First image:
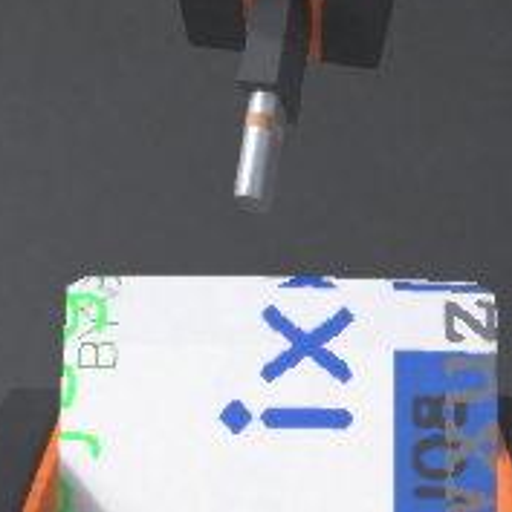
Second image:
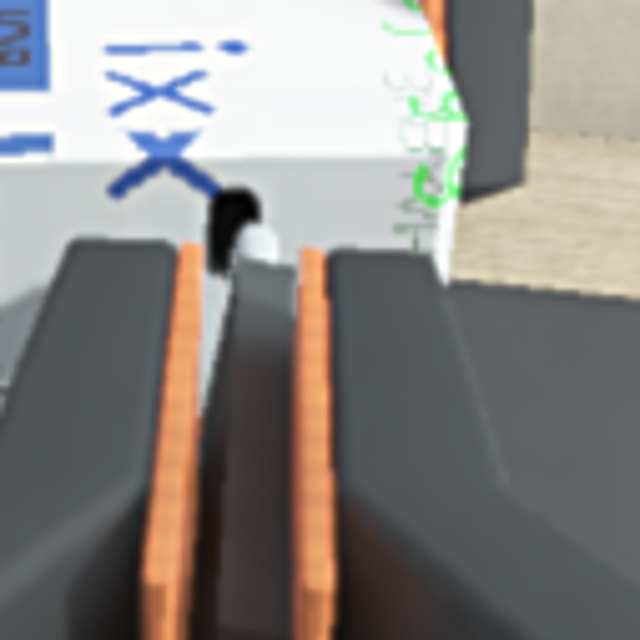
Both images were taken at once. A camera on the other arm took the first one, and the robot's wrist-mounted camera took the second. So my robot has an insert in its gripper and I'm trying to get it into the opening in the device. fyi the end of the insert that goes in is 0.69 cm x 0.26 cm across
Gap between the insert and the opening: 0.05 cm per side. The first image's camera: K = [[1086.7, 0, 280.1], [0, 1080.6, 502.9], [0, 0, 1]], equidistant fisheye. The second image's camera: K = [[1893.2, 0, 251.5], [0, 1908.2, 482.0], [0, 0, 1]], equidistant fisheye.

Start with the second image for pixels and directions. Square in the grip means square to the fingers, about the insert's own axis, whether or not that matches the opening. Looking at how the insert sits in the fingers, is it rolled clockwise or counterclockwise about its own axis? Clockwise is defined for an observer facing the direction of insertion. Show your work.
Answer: Across its leading end, its midline runs from (230, 266) to (269, 273)
Square in the fingers, that would run from (230, 269) to (269, 270)
So it's rolled about 10° clockwise
Answer: Clockwise

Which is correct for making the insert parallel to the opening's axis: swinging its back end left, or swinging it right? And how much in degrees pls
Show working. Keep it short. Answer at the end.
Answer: Leading end at (250, 269)
30 mm back along its center line: (239, 536)
If it were straight, that would be at (308, 595)
The difference has a component of 57.7 px left
At about 18.95 px/mm, that's 57.7 / 18.95 = 3.0 mm
Its back end leans asin(3.0 / 30) = 6° that way, so its leading end points right
Answer: Right, 6°

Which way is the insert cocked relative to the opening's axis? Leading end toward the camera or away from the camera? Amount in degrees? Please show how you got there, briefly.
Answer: If it were straight, the insert would be seen about 36° from end-on
It's seen about 27° from end-on
Its back end leans 36 - 27 = 9° toward the camera, so its leading end points away from the camera
Answer: Away, 9°

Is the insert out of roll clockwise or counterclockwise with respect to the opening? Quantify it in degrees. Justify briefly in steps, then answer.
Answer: Across its leading end, its midline runs from (230, 266) to (269, 273)
Matched to the opening, that would run from (230, 269) to (269, 270)
So it's rolled about 10° clockwise
Answer: Clockwise, 10°

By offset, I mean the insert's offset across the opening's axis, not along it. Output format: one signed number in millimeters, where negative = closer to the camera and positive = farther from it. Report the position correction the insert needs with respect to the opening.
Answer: 2.7
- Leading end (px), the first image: (252, 204)
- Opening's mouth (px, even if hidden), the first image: (253, 296)
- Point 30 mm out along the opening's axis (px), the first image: (261, 21)
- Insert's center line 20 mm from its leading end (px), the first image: (284, 11)
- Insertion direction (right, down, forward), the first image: [-0.02, 1.00, -0.09]
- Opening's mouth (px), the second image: (232, 234)
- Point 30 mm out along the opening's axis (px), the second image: (283, 529)
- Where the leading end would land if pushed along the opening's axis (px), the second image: (237, 200)
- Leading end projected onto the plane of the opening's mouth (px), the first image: (250, 288)

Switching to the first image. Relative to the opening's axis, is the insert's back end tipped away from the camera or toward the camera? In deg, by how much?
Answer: Toward, 8°

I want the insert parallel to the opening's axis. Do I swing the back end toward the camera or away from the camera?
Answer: Away
